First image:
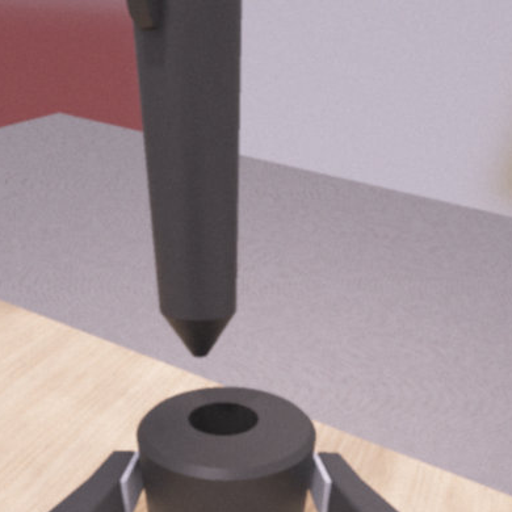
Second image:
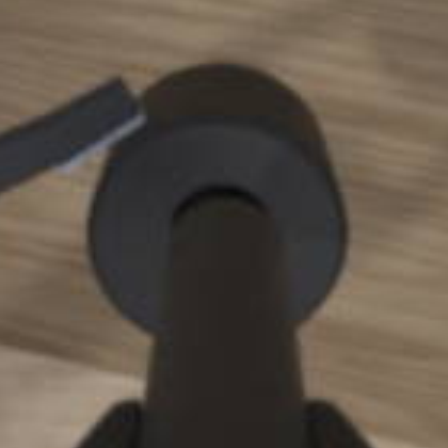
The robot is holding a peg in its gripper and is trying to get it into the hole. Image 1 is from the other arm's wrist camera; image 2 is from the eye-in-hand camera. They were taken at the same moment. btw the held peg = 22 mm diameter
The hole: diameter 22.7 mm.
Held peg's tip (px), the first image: (199, 354)
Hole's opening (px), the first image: (223, 417)
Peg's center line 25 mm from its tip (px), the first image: (196, 263)
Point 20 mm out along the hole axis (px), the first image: (223, 356)
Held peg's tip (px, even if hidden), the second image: (226, 226)
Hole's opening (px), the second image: (221, 233)
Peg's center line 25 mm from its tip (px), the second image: (226, 281)
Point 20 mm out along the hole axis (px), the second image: (221, 272)
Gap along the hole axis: 18 mm
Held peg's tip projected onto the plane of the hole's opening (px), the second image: (226, 193)
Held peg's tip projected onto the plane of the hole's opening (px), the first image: (201, 409)

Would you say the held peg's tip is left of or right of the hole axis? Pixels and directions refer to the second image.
Right

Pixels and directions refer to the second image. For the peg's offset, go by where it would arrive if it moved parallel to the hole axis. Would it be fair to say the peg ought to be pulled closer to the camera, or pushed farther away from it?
pushed

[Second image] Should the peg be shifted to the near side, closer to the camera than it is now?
No
